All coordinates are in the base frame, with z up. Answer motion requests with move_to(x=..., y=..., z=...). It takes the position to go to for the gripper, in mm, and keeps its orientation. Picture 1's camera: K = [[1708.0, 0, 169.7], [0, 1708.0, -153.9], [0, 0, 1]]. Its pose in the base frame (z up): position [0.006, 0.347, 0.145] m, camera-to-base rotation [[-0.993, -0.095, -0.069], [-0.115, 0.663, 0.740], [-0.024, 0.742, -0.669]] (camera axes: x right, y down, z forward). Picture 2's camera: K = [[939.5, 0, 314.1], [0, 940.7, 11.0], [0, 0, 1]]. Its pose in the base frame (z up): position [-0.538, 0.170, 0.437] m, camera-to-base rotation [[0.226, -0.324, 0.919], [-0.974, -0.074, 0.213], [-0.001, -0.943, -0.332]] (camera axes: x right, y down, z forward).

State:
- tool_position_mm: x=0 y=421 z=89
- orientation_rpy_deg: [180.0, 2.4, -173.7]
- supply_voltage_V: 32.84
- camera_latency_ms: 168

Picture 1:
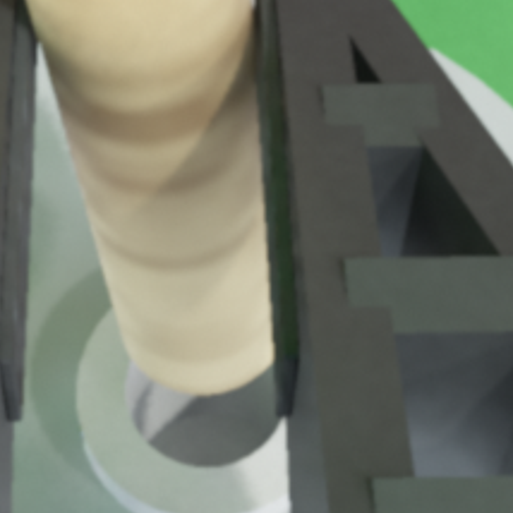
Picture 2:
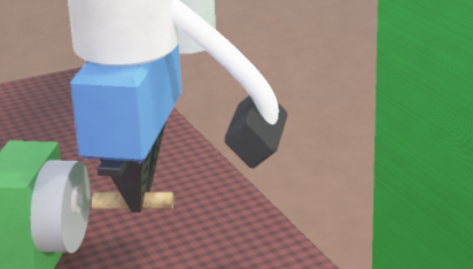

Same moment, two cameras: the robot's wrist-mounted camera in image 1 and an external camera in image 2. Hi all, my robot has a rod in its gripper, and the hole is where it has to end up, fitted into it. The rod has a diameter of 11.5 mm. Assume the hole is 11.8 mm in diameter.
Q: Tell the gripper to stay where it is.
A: move_to(x=0, y=421, z=89)
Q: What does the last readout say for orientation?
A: [180.0, 2.4, -173.7]
